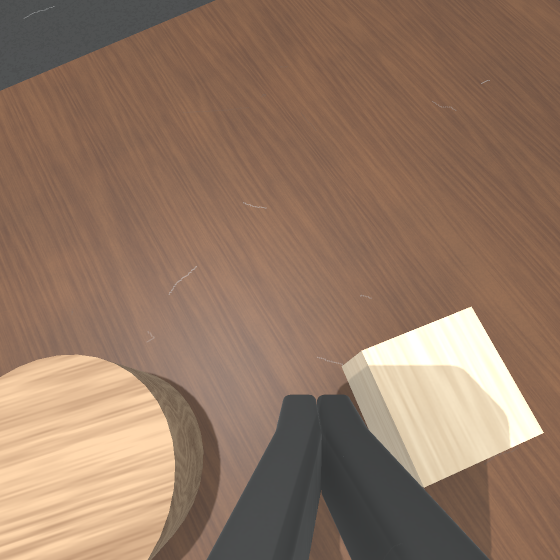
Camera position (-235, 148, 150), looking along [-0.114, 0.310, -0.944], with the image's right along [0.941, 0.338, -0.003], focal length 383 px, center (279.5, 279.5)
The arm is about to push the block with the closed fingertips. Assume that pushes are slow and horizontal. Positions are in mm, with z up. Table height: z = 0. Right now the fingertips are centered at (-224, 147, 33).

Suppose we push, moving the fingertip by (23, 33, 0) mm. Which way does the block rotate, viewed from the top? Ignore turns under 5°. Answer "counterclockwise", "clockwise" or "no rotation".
clockwise

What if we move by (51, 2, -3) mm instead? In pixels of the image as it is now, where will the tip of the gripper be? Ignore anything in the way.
(490, 487)

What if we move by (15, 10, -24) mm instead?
(359, 412)
